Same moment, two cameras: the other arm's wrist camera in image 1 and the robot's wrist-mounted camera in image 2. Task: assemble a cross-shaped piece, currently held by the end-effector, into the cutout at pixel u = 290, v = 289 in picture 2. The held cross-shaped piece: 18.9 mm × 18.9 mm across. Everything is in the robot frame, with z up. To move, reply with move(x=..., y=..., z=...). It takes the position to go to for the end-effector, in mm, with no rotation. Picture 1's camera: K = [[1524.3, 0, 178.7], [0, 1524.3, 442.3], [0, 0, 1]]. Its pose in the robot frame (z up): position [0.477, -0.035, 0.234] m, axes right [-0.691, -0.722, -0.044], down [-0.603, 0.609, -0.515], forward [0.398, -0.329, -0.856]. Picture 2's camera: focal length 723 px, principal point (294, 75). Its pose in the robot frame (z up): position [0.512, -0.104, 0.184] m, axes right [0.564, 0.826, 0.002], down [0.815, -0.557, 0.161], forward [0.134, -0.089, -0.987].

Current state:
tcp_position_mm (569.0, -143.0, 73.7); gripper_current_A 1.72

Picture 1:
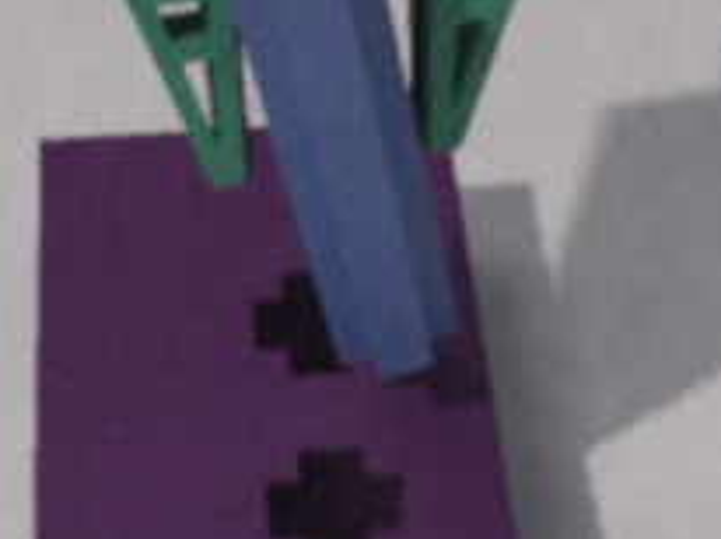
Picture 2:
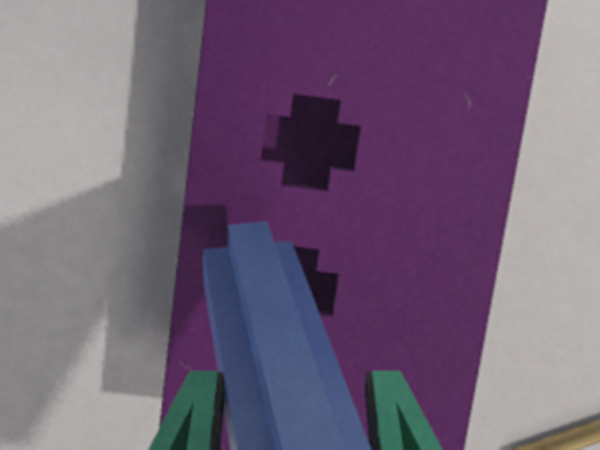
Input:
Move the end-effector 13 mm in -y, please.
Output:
move(x=569.0, y=-156.0, z=73.7)
